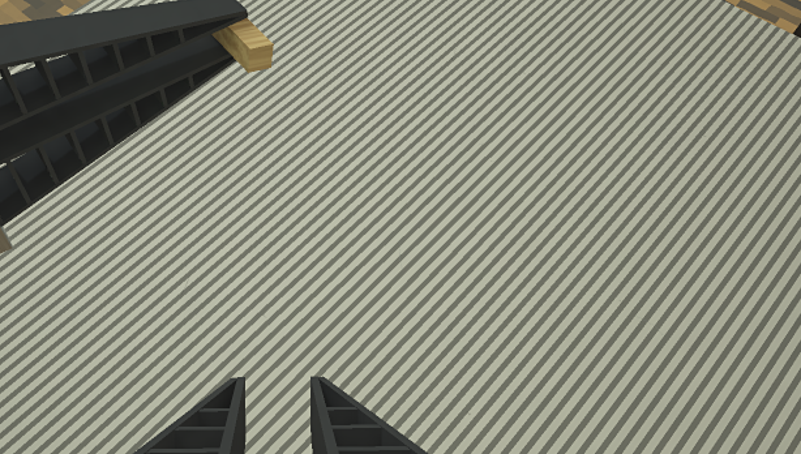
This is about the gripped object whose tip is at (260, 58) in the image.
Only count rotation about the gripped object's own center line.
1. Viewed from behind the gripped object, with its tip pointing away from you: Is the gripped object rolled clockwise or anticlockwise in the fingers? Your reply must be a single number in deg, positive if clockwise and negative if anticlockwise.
-12
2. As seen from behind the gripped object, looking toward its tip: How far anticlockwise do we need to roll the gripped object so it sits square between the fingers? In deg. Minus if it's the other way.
-12
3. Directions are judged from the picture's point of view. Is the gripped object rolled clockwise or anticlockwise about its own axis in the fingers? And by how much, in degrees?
clockwise, 12 degrees
